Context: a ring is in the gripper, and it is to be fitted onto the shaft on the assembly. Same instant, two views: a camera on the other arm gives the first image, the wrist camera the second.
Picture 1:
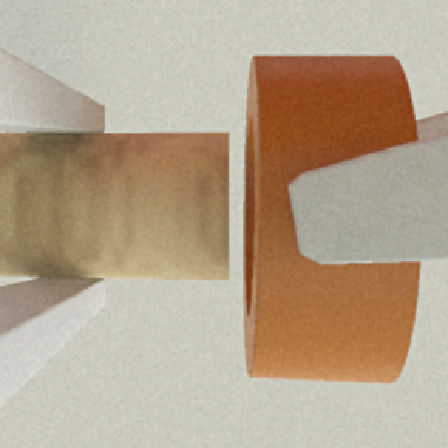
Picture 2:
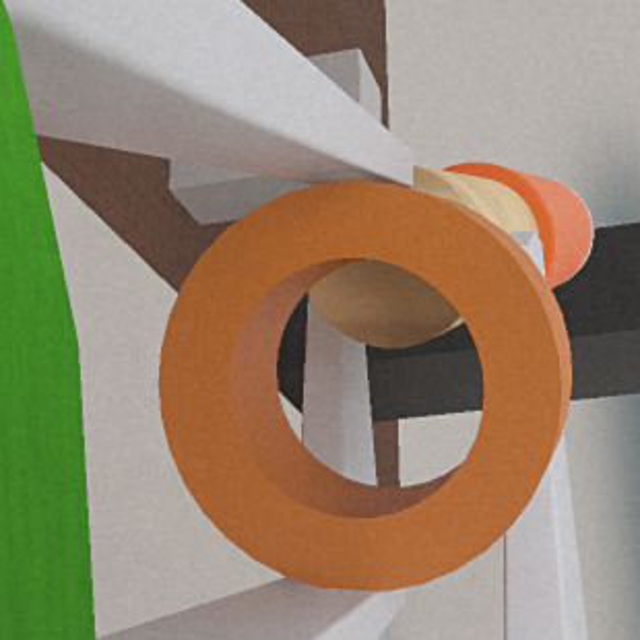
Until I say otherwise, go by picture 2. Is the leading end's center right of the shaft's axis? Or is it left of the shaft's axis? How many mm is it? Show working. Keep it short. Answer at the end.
Leading end at (388,372), shaft at (390,255)
Gap along the axis ≈ 2.7 mm
Pushed straight on, it lands at (392,369)
Its miss has a component of 2.6 px right
Scale that way ≈ 8.18 px/mm
Offset = 2.6 / 8.18 = 0.3 mm
Answer: 0.3 mm right

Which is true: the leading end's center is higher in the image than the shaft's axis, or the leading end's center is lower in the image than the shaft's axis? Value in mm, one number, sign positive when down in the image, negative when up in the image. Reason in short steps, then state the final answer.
Leading end at (388,372), shaft at (390,255)
Gap along the axis ≈ 2.7 mm
Pushed straight on, it lands at (392,369)
Its miss has a component of 113.9 px down in the image
Scale that way ≈ 8.35 px/mm
Offset = 113.9 / 8.35 = 13.6 mm
Answer: 13.6

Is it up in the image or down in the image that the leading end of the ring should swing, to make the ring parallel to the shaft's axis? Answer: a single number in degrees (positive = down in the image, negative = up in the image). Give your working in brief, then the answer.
Leading end at (388,372)
10 mm back along its center line: (369,381)
If it were straight, that would be at (368,383)
The difference has a component of 2.5 px up in the image
At about 9.0 px/mm, that's 2.5 / 9.0 = 0.3 mm
Its rear end leans asin(0.3 / 10) = 2° that way, so its leading end points down in the image
Answer: -2
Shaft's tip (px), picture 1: (229,206)
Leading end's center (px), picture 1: (249,214)
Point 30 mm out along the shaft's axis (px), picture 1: (437,207)
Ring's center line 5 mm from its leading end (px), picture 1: (286,215)
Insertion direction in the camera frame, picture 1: [-0.99, 0.00, 0.14]
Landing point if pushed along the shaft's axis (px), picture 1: (229,214)

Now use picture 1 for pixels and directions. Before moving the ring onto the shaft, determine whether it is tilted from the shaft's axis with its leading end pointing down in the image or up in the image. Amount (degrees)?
1° up
